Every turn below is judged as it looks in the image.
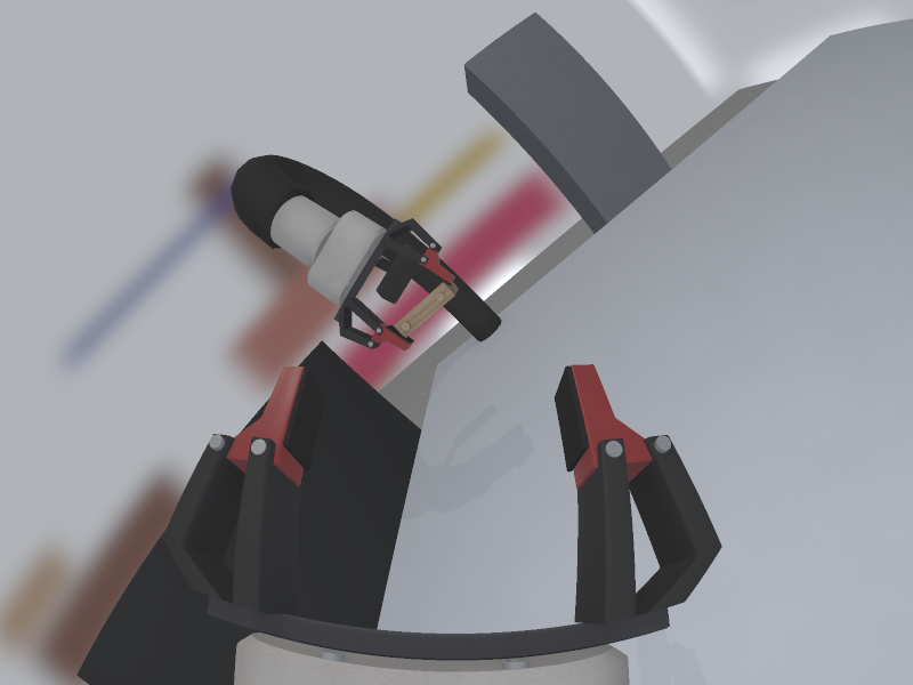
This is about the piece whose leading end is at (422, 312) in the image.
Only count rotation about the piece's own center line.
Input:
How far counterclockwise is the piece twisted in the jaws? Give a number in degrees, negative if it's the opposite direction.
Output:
-16

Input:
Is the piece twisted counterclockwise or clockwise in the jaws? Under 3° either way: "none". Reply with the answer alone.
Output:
Clockwise
